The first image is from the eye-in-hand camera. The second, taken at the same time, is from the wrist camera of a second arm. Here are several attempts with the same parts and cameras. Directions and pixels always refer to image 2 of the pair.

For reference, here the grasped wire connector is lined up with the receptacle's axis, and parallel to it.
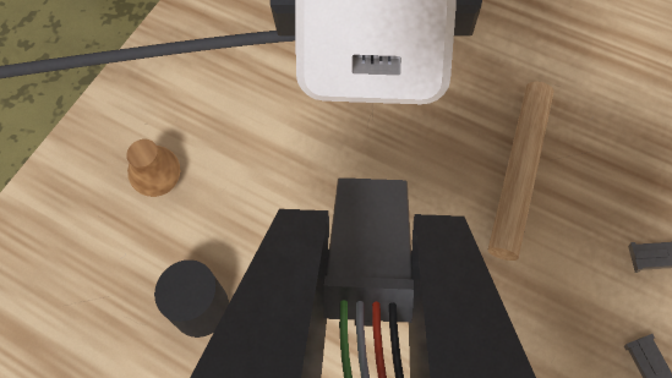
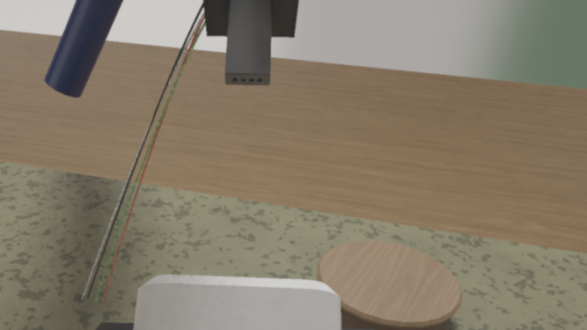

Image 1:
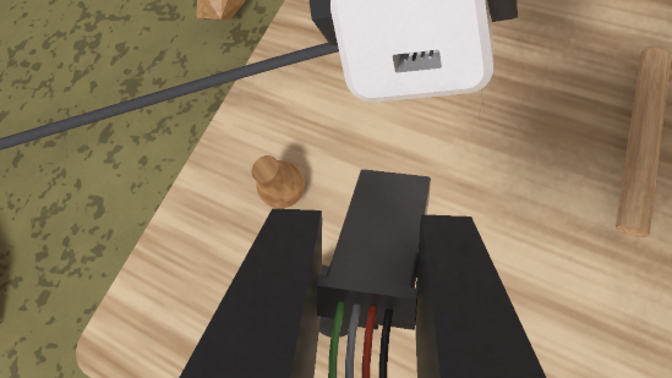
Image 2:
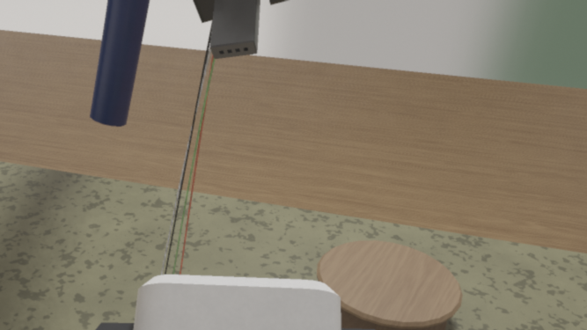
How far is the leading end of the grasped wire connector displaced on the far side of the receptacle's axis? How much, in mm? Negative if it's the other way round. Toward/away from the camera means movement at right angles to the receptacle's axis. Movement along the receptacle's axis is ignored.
-3.2
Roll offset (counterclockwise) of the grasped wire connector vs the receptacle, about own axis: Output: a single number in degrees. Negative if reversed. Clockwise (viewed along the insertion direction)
-12
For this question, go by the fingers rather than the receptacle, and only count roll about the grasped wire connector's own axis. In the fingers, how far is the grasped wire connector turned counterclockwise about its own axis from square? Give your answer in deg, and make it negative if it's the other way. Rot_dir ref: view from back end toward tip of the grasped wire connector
1
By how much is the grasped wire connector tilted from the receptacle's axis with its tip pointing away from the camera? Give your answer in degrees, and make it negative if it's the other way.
-3
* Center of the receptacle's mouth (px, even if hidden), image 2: (236, 304)
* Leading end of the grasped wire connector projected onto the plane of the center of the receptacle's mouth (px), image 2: (218, 299)
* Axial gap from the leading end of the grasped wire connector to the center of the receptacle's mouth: 61.7 mm

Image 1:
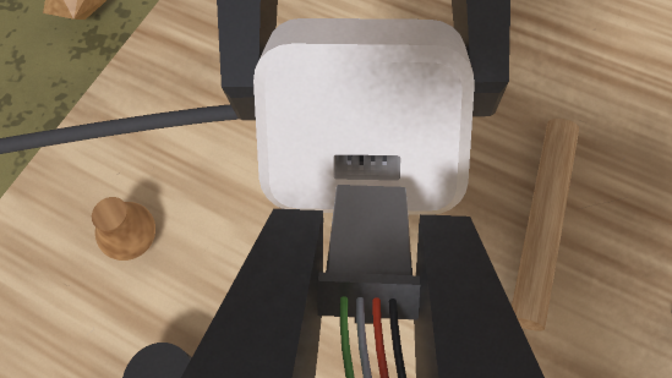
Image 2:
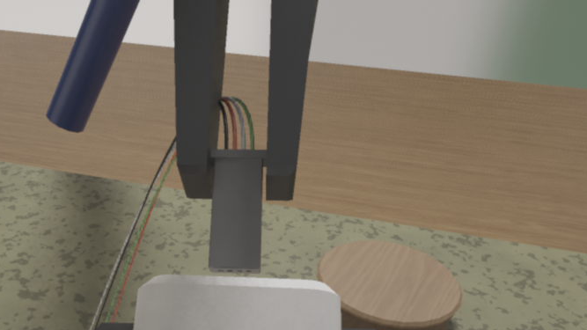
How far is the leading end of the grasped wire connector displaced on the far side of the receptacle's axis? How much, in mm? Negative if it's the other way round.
1.3
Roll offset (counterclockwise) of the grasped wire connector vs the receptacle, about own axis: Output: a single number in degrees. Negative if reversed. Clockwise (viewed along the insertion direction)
-1
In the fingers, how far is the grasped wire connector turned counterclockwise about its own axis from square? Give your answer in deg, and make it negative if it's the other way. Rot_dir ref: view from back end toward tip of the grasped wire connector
0
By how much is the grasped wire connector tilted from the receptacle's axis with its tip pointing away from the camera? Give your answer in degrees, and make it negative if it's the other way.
4
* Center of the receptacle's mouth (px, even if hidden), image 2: (236, 304)
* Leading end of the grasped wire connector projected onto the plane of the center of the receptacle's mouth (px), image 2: (233, 305)
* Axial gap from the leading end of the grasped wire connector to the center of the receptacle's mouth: 7.5 mm
